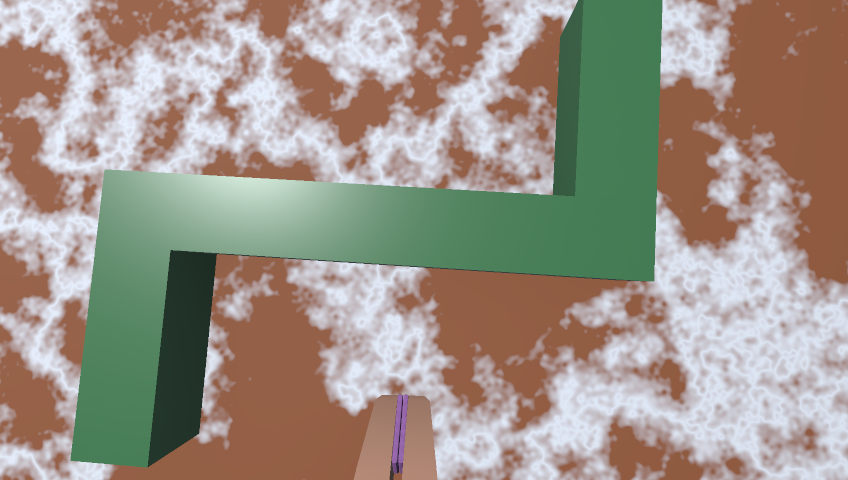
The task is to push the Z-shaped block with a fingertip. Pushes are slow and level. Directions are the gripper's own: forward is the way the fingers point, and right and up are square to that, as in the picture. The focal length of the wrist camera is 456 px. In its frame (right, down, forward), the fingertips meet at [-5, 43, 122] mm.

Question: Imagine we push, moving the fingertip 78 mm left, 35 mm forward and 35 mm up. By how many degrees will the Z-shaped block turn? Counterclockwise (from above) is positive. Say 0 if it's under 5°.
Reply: -14
